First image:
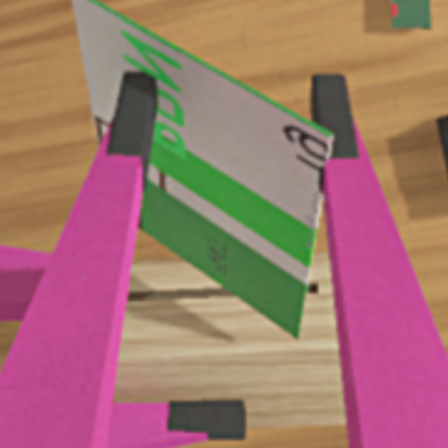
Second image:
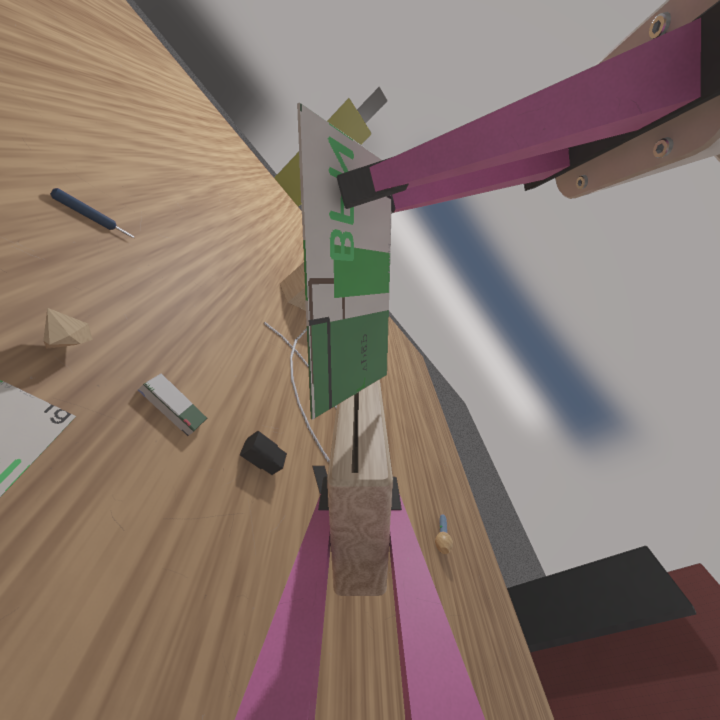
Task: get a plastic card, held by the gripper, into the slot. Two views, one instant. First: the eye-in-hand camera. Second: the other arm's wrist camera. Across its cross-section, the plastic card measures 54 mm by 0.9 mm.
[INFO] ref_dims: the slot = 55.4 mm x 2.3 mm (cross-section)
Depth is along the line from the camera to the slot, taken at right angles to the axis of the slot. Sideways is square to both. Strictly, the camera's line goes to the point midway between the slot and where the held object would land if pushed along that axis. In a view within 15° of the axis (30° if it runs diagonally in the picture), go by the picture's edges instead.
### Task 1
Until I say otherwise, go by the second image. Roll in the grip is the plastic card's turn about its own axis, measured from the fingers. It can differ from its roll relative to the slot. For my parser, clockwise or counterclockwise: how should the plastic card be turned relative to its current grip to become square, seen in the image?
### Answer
counterclockwise
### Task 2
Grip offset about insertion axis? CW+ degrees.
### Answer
+31°
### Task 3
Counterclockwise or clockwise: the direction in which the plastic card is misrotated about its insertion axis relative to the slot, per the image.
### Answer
clockwise
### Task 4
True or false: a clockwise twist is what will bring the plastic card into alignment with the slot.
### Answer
False
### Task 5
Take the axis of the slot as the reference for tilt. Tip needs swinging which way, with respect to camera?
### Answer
Away from the camera.
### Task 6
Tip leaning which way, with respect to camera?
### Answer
Toward the camera.
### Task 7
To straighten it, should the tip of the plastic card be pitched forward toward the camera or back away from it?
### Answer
The tip should be pitched back away from the camera.
